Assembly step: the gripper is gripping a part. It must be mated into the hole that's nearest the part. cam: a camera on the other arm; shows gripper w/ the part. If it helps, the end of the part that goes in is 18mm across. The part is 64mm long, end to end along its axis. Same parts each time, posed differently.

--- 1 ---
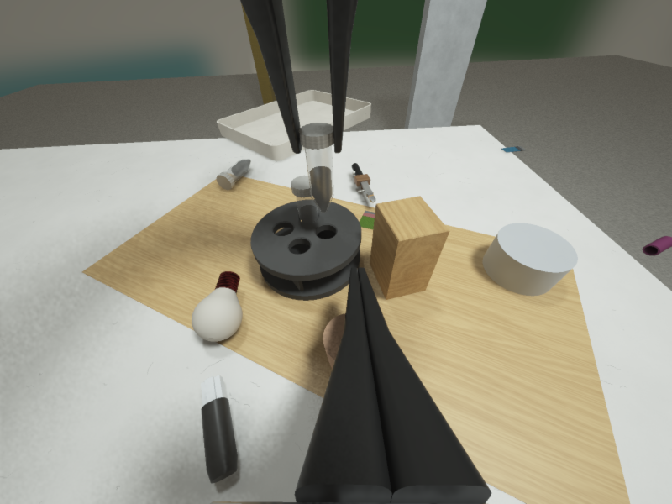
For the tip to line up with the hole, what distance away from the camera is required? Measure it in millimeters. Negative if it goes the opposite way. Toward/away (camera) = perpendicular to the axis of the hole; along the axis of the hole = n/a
+0.2

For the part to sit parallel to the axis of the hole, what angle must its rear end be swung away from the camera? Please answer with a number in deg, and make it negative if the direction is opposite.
0

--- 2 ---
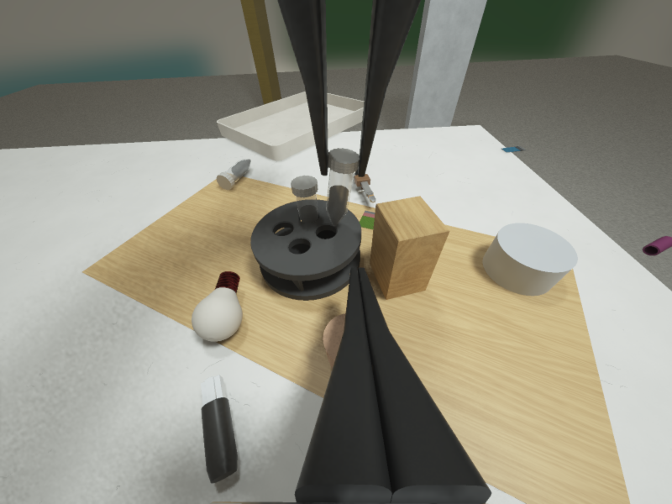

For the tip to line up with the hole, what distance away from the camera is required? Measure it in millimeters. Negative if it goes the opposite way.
-5.1

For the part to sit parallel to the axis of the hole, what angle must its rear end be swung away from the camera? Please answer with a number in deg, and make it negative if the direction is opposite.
+1

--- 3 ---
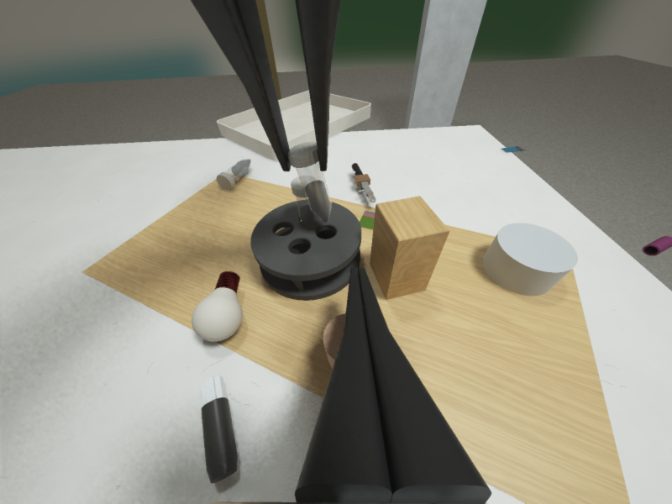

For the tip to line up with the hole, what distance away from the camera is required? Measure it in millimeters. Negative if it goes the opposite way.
-2.4

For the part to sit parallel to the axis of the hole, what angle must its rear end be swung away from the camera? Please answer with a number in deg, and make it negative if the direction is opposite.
-2

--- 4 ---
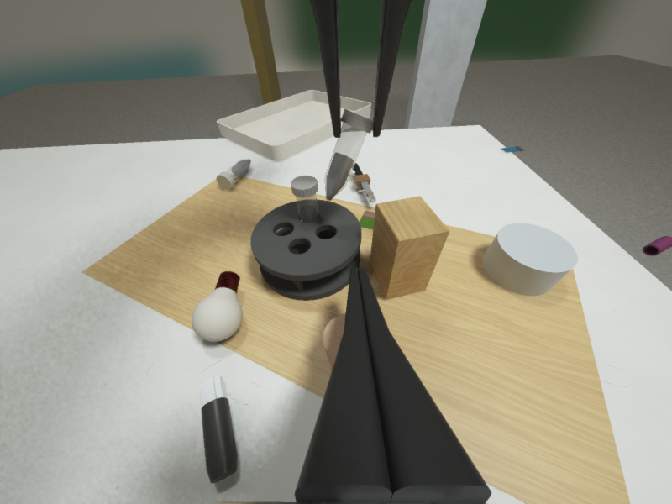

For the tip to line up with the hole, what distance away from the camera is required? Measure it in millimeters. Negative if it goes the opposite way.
-5.2

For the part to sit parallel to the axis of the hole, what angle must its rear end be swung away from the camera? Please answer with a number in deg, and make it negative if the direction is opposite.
-14

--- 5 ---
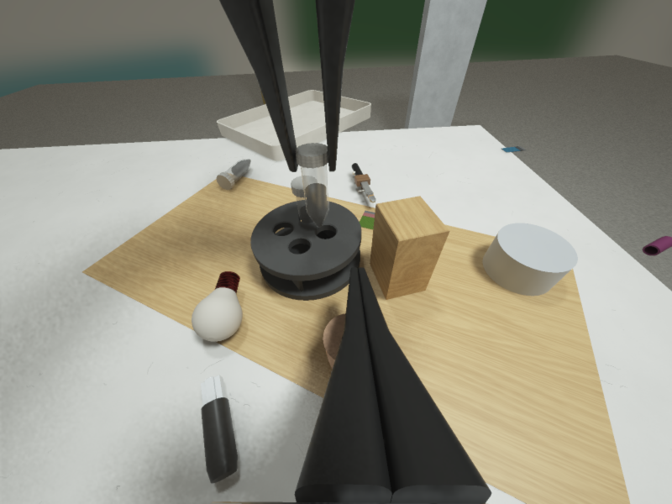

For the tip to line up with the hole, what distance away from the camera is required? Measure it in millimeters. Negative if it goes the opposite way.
+3.7

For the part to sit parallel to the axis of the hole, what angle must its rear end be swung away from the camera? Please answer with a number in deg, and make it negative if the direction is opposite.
-2

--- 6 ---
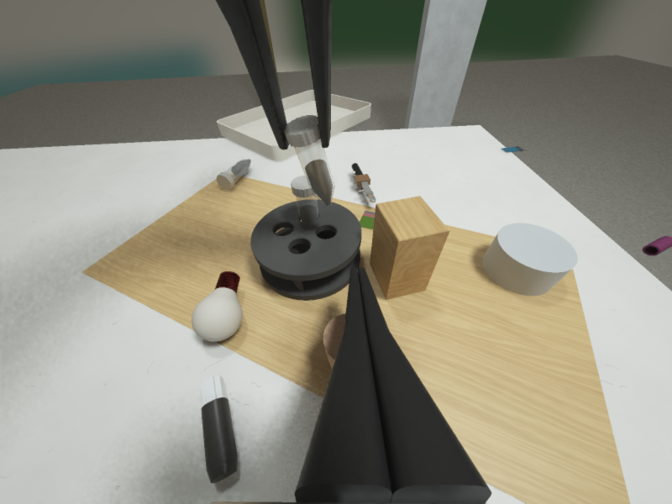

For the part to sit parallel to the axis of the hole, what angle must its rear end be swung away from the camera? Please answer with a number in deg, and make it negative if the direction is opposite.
+5

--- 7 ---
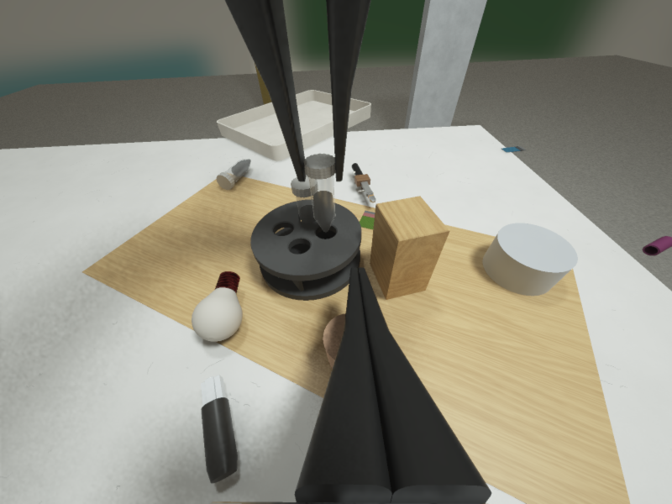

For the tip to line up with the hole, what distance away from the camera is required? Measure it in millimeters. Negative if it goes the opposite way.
0.0

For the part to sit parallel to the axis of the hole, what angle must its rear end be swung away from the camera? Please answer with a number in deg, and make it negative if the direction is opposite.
0

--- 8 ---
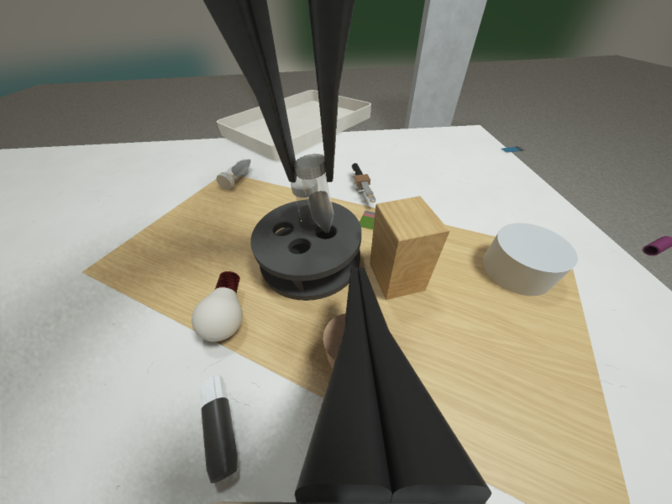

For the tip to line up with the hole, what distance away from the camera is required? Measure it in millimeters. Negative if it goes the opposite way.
+1.9

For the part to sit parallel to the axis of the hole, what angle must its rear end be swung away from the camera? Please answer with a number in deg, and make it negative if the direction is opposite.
-2
